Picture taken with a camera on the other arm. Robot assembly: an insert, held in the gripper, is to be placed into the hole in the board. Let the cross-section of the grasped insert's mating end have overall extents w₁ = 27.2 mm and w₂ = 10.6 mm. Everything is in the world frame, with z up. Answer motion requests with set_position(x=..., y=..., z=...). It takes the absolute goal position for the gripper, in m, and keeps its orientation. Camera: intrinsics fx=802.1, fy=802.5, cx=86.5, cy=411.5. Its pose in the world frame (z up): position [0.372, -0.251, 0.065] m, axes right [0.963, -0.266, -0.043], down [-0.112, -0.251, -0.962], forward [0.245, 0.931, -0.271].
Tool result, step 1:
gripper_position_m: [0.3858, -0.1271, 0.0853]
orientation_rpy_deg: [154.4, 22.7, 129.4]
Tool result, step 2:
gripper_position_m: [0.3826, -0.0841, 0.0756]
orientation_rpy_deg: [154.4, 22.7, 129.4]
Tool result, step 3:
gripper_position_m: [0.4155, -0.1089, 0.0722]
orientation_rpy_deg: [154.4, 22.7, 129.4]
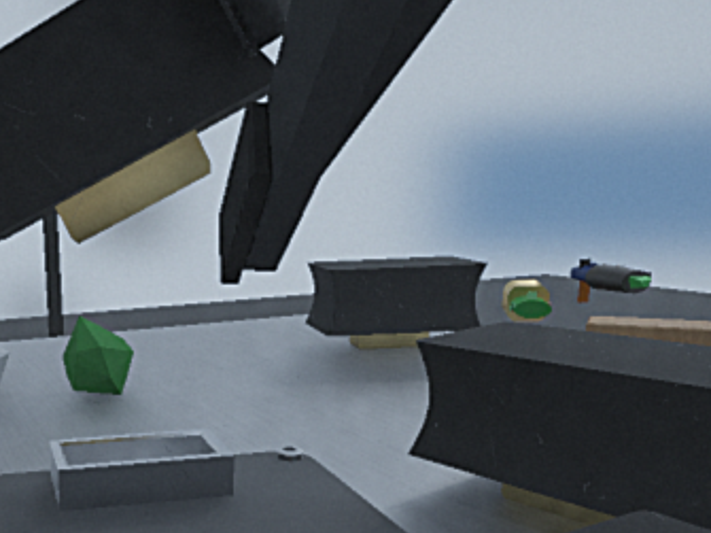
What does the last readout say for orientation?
[154.4, 22.7, 129.4]
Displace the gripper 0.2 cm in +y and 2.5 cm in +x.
set_position(x=0.4405, y=-0.1069, z=0.0722)
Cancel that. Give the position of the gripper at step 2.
[0.3826, -0.0841, 0.0756]
